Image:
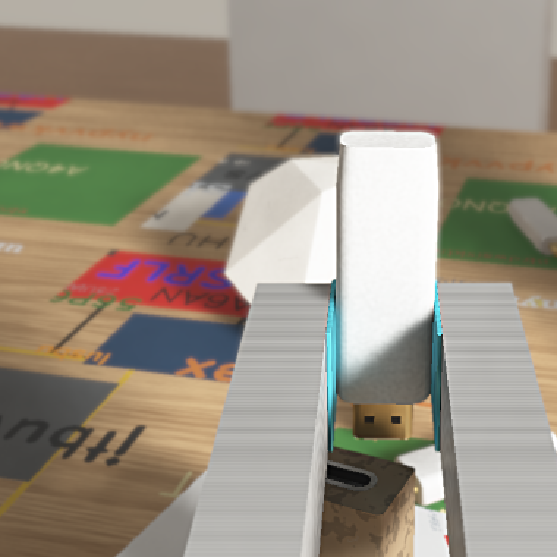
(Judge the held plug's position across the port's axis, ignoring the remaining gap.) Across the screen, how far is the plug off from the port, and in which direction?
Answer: 6 mm to the right
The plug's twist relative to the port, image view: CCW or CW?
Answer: CCW
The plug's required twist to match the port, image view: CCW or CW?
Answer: CW
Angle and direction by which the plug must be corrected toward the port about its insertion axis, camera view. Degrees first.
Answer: 24° clockwise
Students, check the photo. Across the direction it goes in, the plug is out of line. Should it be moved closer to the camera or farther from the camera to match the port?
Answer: Closer
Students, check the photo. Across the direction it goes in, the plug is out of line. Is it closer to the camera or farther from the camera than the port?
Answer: Farther
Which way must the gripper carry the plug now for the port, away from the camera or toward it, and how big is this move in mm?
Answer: Toward the camera, 5 mm.
